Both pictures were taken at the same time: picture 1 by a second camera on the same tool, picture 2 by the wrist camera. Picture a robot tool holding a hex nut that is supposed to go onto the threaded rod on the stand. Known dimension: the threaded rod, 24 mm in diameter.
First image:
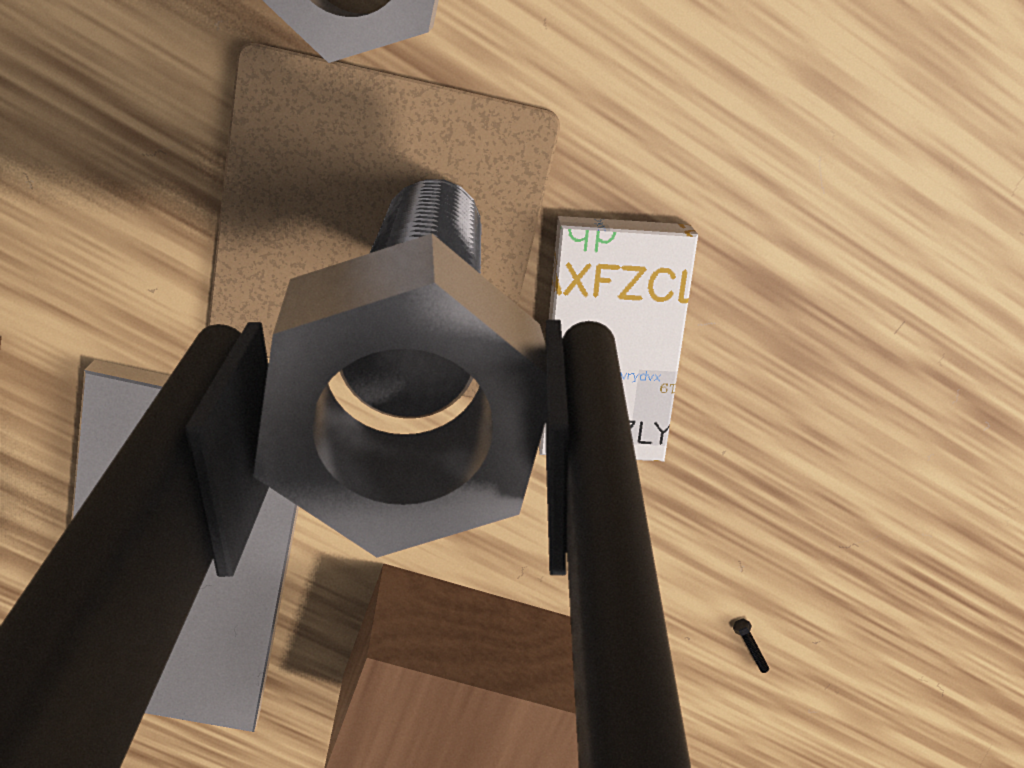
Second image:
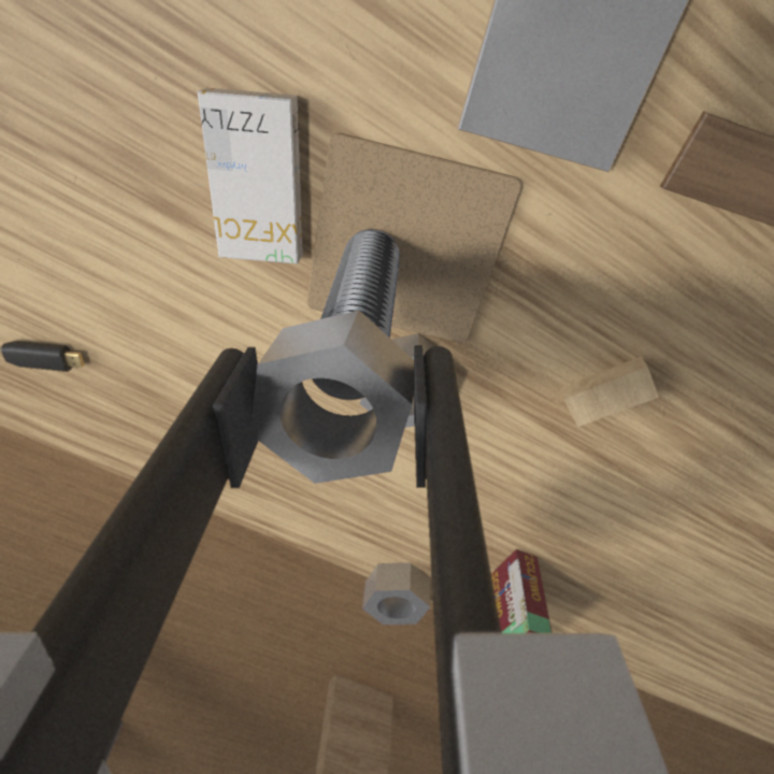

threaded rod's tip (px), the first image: [406, 355]
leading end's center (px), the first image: [404, 365]
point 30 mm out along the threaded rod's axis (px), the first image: [389, 438]
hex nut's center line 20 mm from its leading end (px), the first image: [403, 428]
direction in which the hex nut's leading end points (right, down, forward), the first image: [-0.09, -0.46, 0.89]
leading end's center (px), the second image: [344, 379]
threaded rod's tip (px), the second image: [346, 370]
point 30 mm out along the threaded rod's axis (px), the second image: [330, 439]
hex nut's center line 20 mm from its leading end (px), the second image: [328, 419]
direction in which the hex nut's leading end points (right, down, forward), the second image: [0.12, -0.51, 0.85]
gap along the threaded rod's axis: 4.3 mm
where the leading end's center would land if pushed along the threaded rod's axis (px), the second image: [346, 370]
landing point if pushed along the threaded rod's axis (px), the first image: [406, 355]

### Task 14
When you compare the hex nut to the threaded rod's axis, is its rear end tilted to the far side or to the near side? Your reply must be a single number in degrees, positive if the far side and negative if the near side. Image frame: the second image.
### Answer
-3

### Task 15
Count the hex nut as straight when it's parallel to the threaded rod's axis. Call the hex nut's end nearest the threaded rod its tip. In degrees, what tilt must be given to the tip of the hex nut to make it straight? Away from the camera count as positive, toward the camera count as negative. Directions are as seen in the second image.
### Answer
-3°

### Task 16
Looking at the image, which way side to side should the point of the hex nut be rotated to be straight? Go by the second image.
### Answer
Left

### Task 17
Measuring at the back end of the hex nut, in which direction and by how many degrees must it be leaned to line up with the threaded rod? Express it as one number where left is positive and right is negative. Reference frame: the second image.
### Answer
-5°
